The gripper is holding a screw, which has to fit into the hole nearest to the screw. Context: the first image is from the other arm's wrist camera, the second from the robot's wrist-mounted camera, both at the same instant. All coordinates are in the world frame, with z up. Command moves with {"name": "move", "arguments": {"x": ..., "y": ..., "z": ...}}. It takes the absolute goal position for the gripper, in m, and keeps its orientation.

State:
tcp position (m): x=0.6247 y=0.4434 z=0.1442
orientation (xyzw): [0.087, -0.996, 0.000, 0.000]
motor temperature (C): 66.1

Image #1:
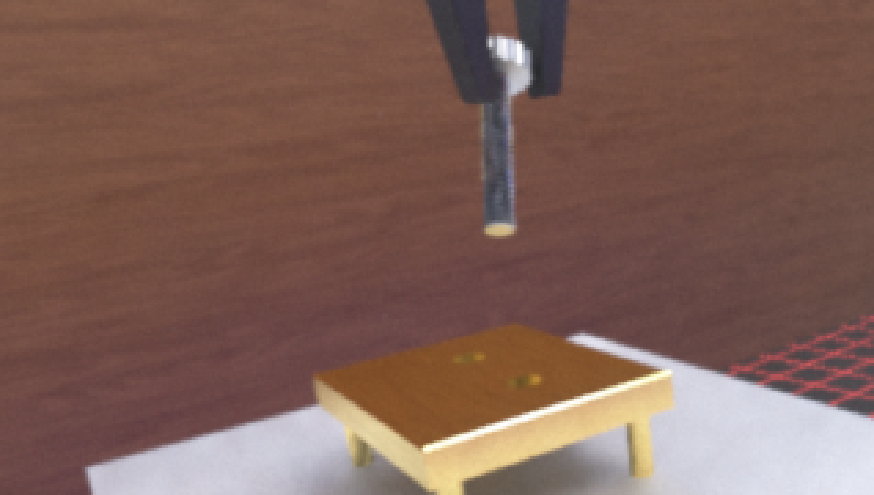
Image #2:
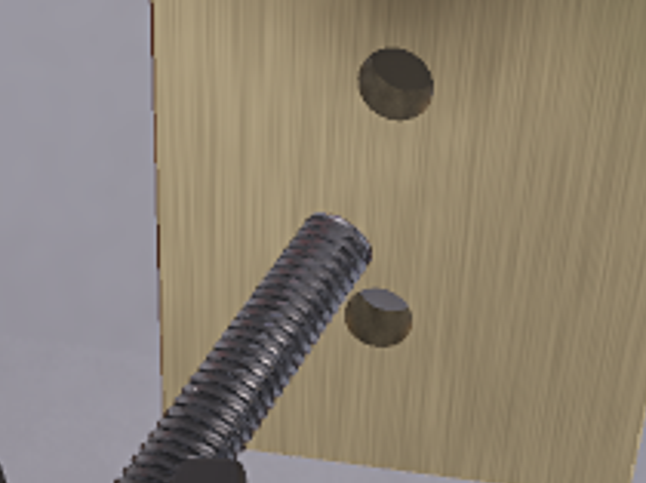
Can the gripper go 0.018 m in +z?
{"name": "move", "arguments": {"x": 0.6247, "y": 0.4434, "z": 0.1622}}
